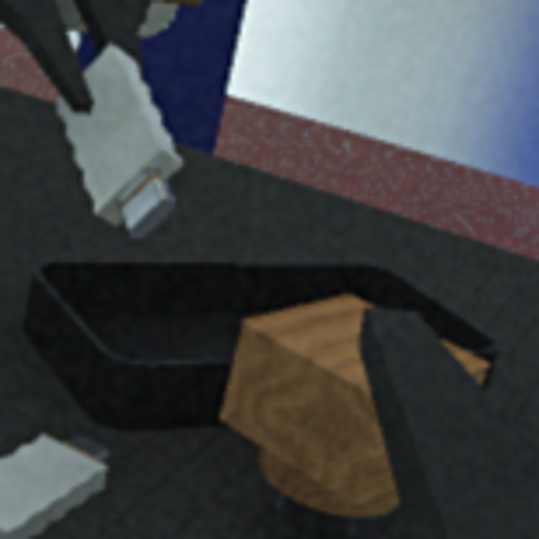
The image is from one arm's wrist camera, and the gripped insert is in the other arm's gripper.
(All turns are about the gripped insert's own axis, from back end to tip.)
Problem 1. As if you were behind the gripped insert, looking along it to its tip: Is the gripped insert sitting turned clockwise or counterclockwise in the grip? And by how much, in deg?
counterclockwise, 29 degrees
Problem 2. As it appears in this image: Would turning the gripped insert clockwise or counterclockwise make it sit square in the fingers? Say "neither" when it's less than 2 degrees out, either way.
counterclockwise
